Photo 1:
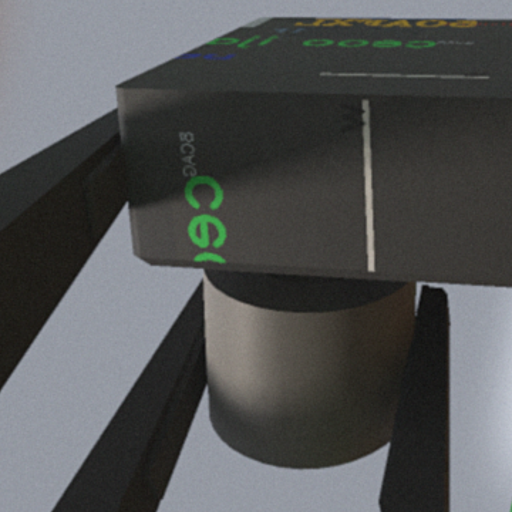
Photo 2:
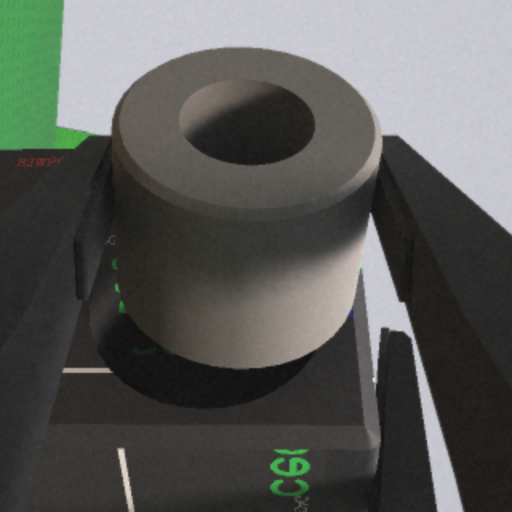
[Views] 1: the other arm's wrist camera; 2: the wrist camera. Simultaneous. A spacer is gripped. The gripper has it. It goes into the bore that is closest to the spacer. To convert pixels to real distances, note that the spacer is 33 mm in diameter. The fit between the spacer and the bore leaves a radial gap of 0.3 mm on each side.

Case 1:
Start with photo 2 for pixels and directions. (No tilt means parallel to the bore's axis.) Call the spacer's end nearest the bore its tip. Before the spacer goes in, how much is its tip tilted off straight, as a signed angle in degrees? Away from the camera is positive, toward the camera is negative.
-2°
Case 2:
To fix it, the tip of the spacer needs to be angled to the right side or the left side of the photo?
It needs to be angled to the right side.
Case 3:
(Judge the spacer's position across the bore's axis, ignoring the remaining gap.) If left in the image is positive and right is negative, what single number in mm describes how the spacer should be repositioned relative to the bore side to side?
+4.3 mm
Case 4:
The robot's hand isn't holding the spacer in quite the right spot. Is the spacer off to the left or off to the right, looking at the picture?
It's off to the right.
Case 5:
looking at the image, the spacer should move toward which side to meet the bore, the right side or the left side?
the left side
